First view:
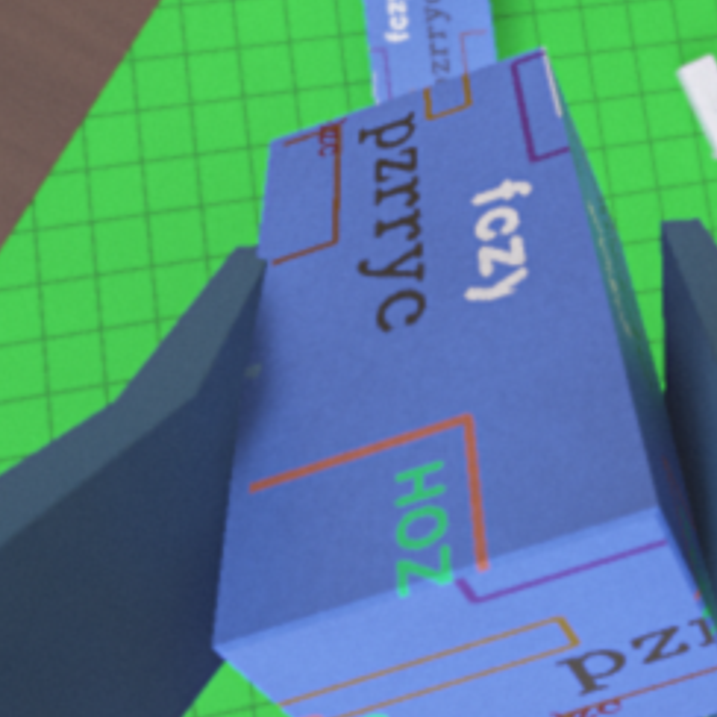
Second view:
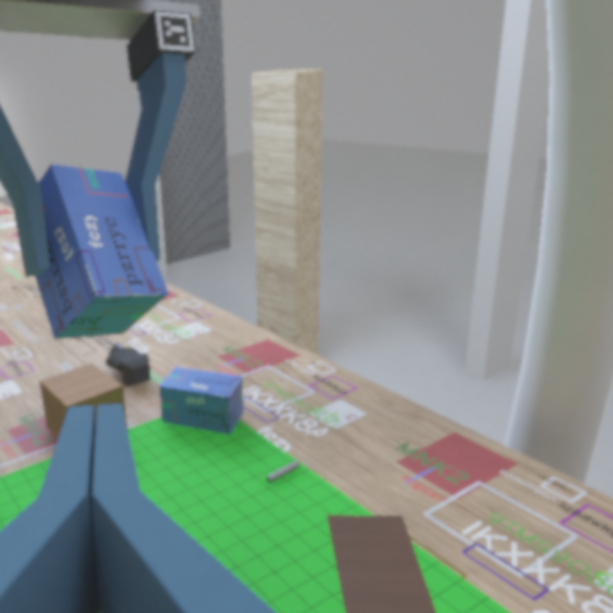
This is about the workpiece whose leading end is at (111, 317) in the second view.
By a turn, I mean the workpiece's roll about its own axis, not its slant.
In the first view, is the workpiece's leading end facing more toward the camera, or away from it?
Away
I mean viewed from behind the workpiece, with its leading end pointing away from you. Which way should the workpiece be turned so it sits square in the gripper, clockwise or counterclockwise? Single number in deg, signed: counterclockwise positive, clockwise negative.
-16.2
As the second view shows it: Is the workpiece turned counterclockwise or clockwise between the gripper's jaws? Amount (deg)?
Clockwise, 16.2°
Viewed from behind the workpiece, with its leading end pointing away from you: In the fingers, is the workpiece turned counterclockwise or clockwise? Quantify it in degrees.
Counterclockwise, 16.2°
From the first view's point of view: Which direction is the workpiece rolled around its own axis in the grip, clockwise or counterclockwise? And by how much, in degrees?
Counterclockwise, 16.2°
